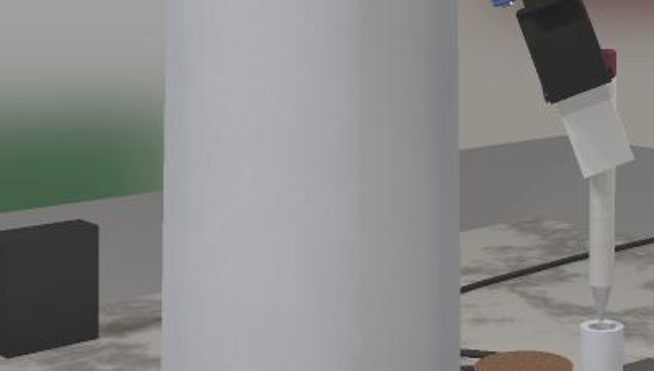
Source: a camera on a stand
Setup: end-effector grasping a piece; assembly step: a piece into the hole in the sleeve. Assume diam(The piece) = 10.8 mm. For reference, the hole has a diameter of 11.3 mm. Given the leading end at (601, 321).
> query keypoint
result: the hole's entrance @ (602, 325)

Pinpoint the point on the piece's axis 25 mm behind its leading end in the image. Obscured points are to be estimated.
(601, 262)

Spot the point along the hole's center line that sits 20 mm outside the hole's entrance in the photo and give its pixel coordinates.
(602, 278)

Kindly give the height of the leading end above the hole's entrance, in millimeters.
2

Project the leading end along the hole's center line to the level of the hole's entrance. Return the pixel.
(601, 327)

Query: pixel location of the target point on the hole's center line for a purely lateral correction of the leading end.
(602, 320)

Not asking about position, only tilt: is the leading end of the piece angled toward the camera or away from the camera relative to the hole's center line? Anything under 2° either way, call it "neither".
neither

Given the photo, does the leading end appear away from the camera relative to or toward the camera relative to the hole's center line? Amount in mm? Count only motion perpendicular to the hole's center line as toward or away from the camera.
Hard to tell from this view: probably between 4 mm toward and 7 mm away. A closer look or another angle would help.

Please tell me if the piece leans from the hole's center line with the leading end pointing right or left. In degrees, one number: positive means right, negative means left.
0.0

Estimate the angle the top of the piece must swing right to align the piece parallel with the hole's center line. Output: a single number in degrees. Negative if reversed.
0.0
